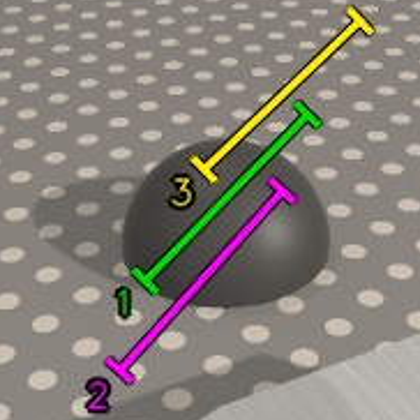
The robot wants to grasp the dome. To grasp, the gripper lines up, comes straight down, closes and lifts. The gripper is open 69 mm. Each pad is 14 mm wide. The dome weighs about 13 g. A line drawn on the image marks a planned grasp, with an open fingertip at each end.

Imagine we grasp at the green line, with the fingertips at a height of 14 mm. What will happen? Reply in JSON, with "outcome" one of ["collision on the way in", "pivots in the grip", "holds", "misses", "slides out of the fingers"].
{"outcome": "slides out of the fingers"}
